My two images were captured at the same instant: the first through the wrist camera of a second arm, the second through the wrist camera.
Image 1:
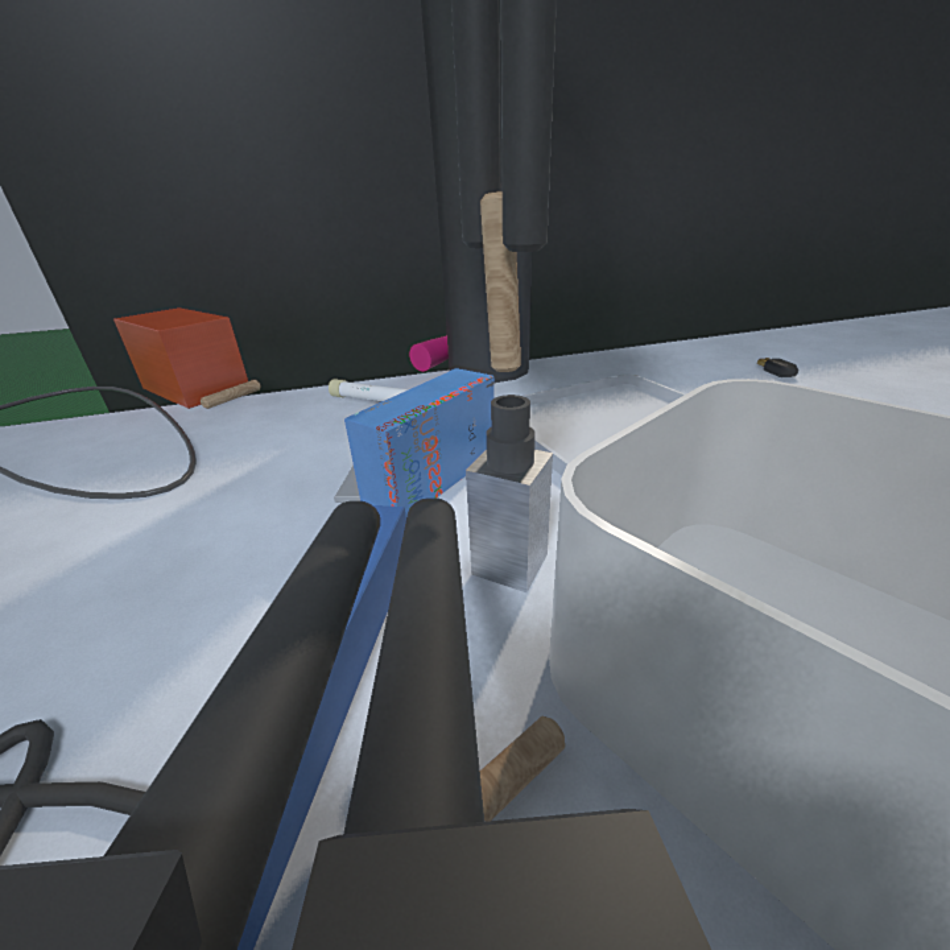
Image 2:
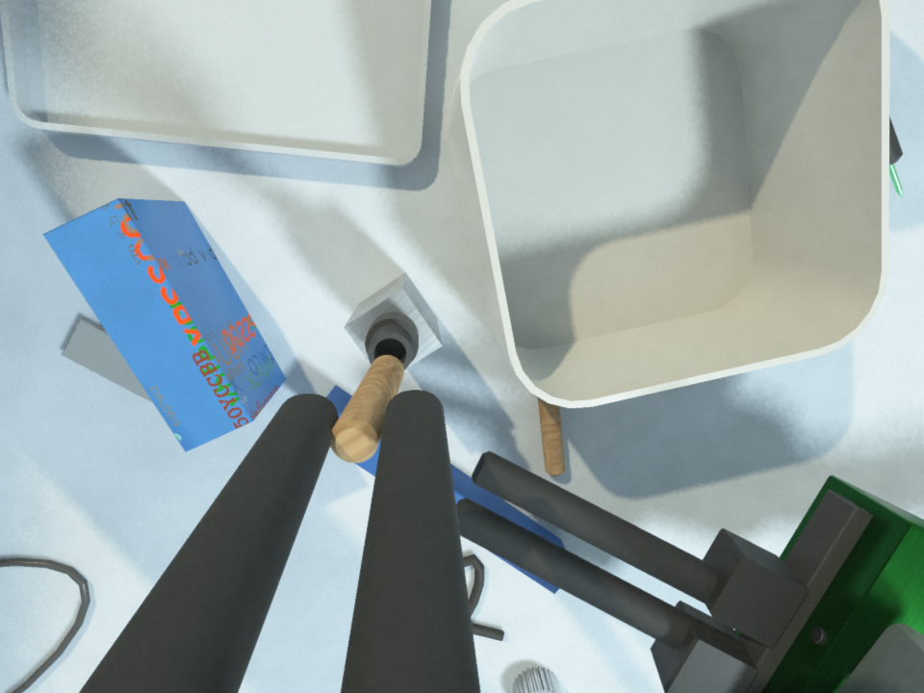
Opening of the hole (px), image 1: [510, 401]
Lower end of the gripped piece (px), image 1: [506, 369]
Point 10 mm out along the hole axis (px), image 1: [510, 374]
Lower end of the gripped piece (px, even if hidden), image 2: [388, 370]
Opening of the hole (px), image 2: [390, 353]
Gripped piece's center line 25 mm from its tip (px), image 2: [373, 399]
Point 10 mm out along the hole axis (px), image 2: [388, 362]
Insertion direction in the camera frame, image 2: [-0.08, -0.24, 0.97]
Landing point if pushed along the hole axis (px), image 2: [390, 359]
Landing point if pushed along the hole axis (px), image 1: [506, 402]

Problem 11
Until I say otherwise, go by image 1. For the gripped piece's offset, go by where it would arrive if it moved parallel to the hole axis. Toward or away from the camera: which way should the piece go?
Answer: Away from the camera

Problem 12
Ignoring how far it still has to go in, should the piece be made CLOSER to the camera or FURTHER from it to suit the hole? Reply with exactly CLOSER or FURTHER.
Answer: FURTHER

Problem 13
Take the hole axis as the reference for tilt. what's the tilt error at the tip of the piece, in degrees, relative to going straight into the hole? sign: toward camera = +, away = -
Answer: +4°

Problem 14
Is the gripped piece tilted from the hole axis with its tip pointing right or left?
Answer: Right
